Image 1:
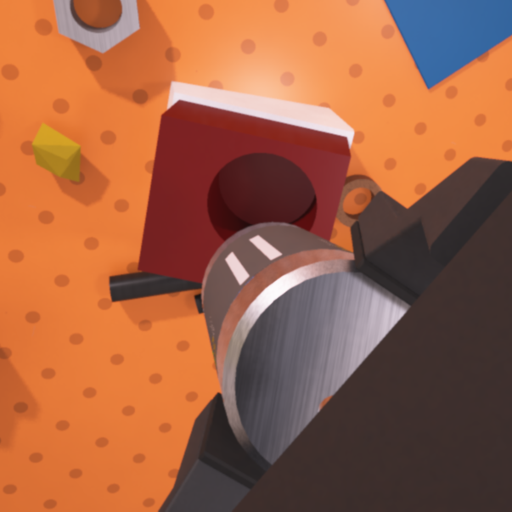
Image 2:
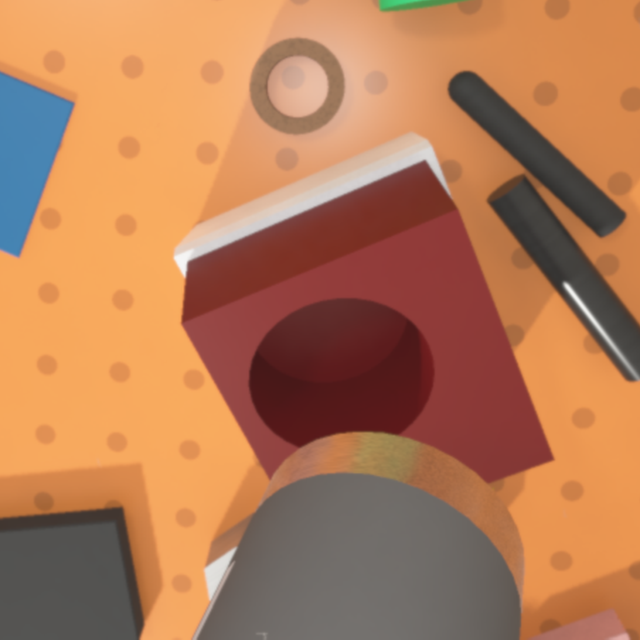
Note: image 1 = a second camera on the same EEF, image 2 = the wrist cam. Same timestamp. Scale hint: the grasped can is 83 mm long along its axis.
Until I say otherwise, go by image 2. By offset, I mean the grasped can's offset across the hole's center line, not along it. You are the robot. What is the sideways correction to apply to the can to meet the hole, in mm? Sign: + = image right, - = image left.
-2.3 mm
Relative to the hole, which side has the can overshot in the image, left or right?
Right
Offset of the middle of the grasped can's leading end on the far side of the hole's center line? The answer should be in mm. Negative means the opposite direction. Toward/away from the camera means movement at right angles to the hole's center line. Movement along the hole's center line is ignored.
-9.5
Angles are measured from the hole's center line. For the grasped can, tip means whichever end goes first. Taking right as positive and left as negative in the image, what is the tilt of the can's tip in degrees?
19.9°
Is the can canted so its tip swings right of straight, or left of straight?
Right
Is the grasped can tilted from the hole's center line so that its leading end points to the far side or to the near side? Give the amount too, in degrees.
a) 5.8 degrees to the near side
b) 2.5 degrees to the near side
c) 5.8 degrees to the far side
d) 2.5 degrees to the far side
c
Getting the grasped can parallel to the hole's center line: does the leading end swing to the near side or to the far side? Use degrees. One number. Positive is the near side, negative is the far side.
5.8
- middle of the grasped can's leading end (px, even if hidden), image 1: (271, 290)
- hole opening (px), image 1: (262, 205)
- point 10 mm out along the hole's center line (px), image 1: (259, 214)
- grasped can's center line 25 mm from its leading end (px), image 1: (285, 308)
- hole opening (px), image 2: (341, 379)
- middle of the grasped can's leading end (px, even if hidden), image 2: (389, 534)
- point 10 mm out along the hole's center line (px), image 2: (346, 404)
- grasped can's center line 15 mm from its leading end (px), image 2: (370, 600)
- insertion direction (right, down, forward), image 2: [0.00, -0.42, 0.91]
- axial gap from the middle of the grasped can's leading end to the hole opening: 61.1 mm
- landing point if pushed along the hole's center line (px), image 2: (343, 344)
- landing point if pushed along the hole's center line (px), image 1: (281, 219)
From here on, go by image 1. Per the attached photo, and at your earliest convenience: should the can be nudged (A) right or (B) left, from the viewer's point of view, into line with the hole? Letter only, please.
B
